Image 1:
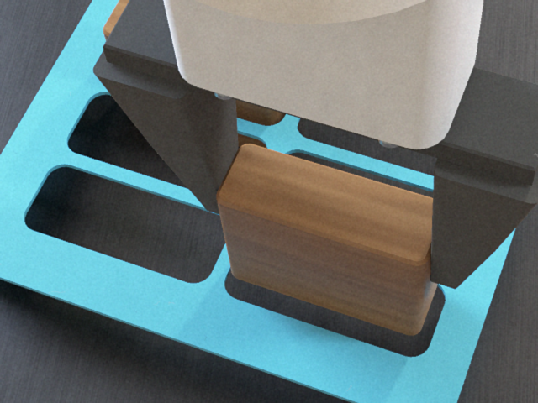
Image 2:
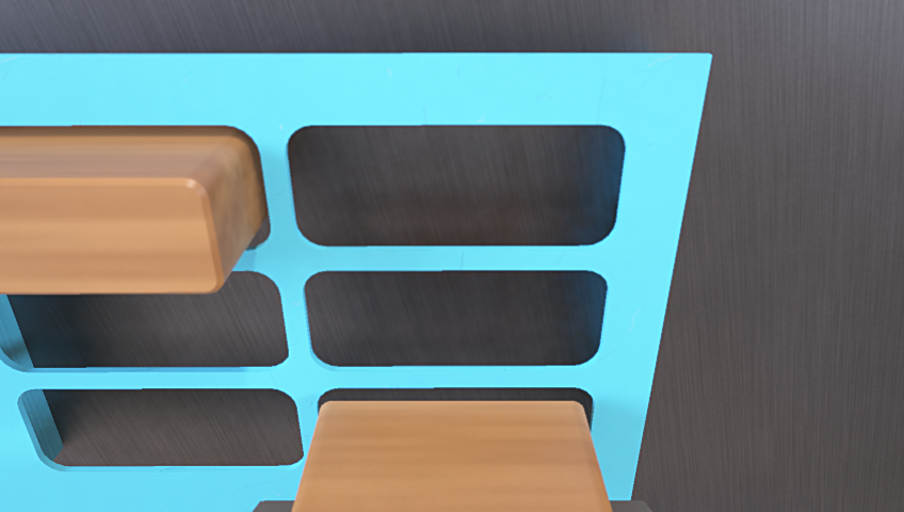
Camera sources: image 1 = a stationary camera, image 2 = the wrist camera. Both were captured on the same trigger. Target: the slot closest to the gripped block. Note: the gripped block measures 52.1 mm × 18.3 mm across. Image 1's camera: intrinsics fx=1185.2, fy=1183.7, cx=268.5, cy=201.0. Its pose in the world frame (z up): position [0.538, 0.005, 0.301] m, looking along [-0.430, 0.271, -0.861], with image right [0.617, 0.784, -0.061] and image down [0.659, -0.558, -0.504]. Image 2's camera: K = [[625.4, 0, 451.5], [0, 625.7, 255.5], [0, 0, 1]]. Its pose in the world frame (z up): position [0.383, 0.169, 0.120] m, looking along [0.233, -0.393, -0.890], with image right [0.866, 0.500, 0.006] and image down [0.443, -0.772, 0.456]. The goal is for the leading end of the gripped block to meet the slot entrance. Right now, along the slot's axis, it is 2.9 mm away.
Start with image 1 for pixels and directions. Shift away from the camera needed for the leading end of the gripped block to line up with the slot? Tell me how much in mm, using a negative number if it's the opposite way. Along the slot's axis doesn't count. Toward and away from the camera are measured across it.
-2

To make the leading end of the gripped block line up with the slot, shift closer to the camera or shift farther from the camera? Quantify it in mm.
Closer, 2 mm

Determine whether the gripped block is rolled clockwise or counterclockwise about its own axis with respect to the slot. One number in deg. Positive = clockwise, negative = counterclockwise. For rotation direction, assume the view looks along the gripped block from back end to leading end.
0

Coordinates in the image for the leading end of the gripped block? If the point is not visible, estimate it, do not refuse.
x=333, y=278

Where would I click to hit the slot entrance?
x=333, y=289

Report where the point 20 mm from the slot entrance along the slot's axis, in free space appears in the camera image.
x=332, y=254

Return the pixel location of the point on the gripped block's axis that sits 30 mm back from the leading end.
x=330, y=221

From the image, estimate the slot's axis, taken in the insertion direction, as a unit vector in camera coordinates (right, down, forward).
[0.06, 0.50, 0.86]

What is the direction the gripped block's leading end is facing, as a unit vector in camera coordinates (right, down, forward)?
[0.07, 0.51, 0.86]

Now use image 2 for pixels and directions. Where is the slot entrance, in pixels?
x=455, y=430

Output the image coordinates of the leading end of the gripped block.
x=452, y=433

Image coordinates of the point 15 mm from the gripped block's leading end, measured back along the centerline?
x=452, y=492

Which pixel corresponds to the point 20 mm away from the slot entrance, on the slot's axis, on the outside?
x=456, y=508

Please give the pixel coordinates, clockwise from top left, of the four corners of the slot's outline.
x=314, y=387, x=597, y=386, x=585, y=469, x=324, y=471

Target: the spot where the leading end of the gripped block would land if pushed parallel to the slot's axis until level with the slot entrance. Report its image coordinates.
x=451, y=423

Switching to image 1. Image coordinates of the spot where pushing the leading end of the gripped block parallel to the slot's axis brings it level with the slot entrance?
x=333, y=282
